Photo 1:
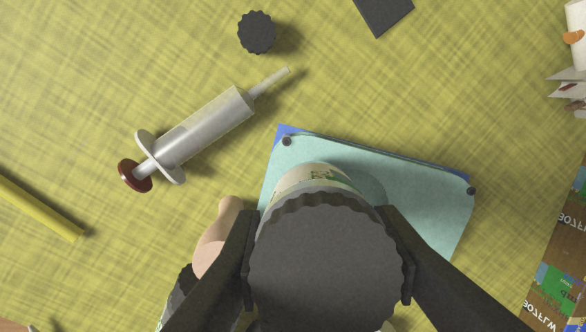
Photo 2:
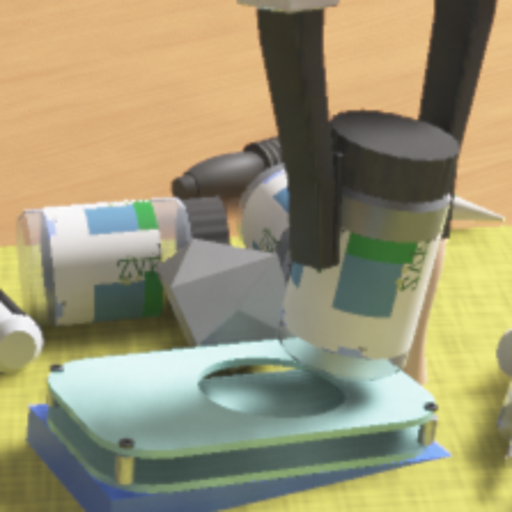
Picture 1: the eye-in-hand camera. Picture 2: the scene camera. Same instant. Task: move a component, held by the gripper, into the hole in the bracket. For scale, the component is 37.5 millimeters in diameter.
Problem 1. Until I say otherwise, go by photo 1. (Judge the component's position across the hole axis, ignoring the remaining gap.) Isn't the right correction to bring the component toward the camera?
No
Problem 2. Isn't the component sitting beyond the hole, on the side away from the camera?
No
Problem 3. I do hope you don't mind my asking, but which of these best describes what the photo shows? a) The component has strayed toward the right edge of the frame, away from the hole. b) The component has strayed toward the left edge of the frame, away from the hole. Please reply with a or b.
b
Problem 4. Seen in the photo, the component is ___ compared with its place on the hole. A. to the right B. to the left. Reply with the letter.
B
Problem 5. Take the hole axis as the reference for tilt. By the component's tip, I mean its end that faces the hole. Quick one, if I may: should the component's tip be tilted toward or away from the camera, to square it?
Toward
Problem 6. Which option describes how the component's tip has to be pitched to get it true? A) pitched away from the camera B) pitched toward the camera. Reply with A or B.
B
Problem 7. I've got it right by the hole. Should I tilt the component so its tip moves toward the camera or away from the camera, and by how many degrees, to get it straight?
Tip toward the camera, 7°
